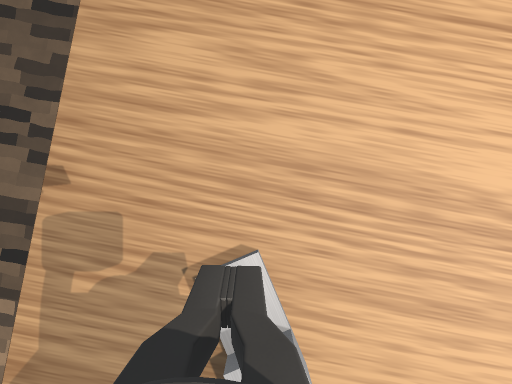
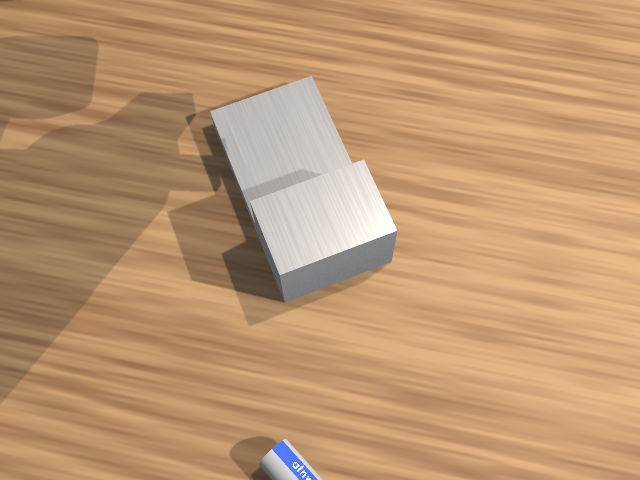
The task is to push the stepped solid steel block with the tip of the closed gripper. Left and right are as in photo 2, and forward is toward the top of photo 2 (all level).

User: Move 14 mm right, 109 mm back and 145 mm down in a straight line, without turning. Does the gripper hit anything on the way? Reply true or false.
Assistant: true
